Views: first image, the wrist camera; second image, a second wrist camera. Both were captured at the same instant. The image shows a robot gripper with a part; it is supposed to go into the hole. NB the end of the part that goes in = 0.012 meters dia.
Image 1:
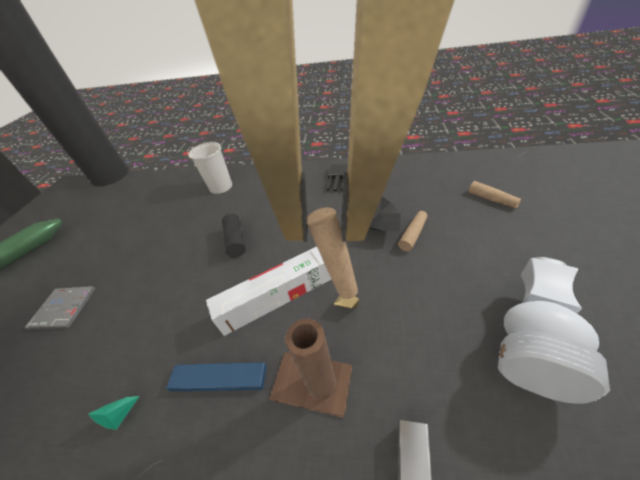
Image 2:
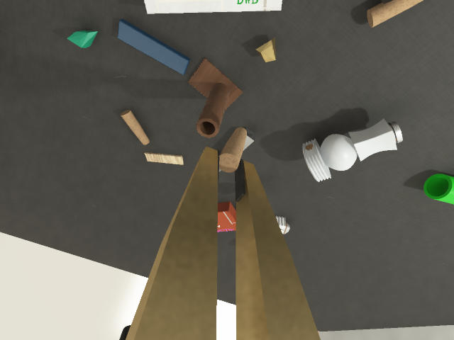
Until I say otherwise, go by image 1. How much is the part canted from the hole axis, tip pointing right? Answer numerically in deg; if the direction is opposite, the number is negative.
+8
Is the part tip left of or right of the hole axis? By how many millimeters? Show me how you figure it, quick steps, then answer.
Tip at (348, 291), hole at (304, 336)
Gap along the axis ≈ 9.9 mm
Pushed straight in, it lands at (349, 302)
Its miss has a component of 50.8 px right
Scale that way ≈ 2.0 px/mm
Offset = 50.8 / 2.0 = 25.4 mm
Answer: 25.4 mm right
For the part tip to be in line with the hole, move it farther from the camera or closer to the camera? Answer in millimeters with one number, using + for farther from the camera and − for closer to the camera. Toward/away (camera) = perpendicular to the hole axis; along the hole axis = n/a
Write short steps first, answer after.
Image 1: tip at (348, 291), hole at (304, 336)
Image 2: tip at (240, 133), hole at (207, 128)
Let g be the gap along the axis, d the offset away from image 1's camera, and s the offset to the right in image 1
s ≈ 25.4 mm
In image 1 it looks 11.4 mm out along the axis: 0.47 g + 0.87 d - 0.16 s = 11.4
In image 2 it looks -5.5 mm out along the axis: 0.59 g - 0.8 d - 0.05 s = -5.5
Solving: g = 9.8 mm, d = 12.5 mm
Answer: -12.5
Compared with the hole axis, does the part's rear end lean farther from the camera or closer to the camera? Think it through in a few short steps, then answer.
If it were straight, the part would be seen about 34° from end-on
It's seen about 44° from end-on
Its rear end leans 44 - 34 = 10° farther from the camera, so its tip points closer to the camera
Answer: Farther
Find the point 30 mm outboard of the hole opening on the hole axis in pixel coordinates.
(292, 302)
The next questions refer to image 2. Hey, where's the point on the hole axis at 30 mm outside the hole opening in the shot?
(199, 152)
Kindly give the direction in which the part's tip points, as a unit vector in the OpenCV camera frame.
[0.22, -0.52, 0.82]
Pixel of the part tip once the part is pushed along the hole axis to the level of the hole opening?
(241, 125)
